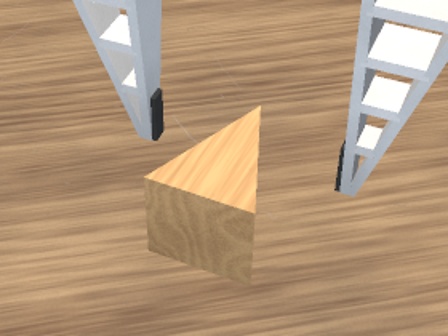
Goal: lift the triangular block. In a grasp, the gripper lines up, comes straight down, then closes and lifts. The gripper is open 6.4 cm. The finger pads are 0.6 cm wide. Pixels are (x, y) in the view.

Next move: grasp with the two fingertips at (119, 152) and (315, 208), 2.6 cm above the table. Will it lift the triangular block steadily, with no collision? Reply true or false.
true
